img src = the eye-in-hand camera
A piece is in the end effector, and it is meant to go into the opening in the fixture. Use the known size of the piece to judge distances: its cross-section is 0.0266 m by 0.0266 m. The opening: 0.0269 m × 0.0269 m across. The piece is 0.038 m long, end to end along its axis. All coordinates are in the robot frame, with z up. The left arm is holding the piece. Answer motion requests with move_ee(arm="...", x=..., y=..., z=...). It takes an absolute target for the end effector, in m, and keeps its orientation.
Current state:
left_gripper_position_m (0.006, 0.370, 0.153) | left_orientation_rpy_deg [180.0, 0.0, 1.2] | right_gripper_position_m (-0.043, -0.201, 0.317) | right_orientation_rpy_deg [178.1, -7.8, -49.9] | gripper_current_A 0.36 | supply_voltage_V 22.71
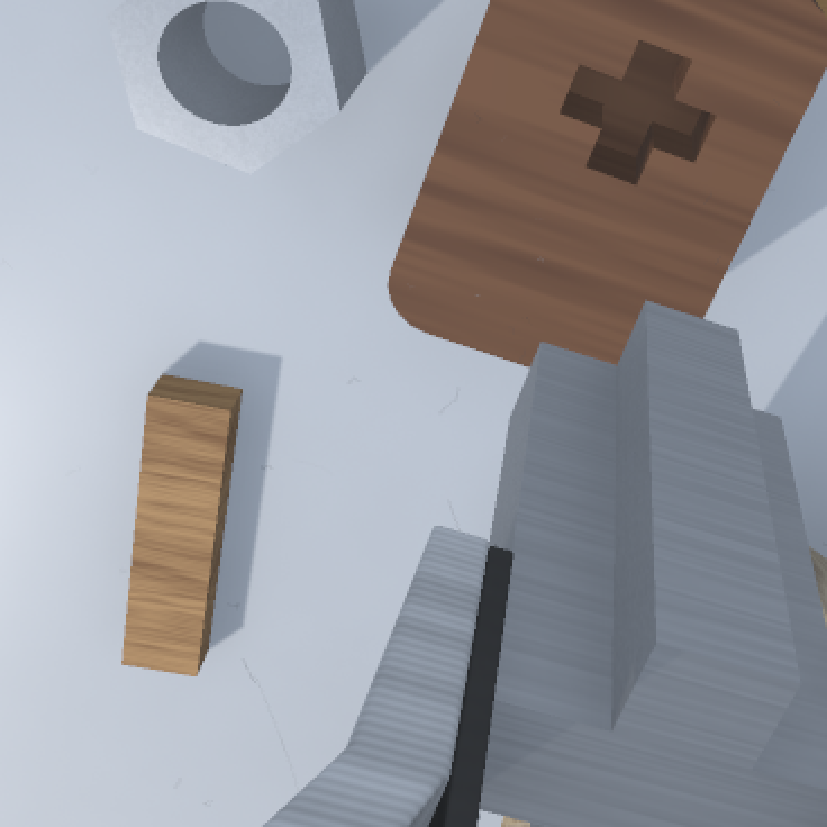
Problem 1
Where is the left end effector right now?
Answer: (0.006, 0.370, 0.153)

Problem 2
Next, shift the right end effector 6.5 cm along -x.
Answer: move_ee(arm="right", x=-0.108, y=-0.201, z=0.317)
